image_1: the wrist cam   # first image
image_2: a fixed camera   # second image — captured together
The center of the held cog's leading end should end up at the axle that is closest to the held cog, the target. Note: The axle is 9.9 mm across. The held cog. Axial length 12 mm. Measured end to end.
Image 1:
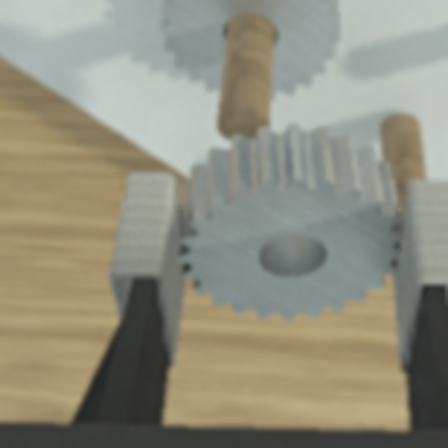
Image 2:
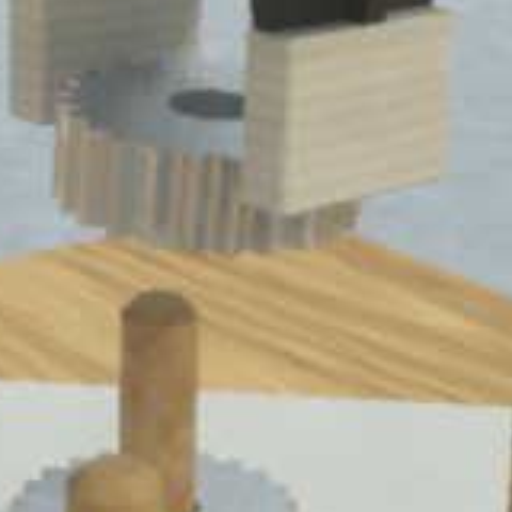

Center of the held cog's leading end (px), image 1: [288, 201]
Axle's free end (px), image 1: [242, 133]
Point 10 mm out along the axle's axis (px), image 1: [239, 174]
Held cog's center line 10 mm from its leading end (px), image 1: [292, 248]
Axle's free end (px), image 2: [160, 297]
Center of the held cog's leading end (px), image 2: [206, 198]
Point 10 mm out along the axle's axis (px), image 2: [162, 221]
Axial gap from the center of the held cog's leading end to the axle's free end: 15.4 mm
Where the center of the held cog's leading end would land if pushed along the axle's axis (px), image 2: [202, 319]
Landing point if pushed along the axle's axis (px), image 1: [290, 137]
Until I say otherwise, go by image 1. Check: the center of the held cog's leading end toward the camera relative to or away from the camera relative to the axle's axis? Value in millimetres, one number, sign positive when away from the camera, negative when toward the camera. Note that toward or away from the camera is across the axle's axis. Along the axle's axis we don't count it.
0.2
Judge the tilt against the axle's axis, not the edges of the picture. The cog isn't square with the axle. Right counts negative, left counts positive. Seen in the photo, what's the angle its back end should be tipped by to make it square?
4°
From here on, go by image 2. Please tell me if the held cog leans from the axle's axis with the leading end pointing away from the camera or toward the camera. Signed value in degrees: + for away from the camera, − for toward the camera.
3
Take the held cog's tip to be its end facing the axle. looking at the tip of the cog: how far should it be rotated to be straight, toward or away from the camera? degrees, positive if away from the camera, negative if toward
-3°
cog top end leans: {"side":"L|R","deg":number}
{"side":"R","deg":3}
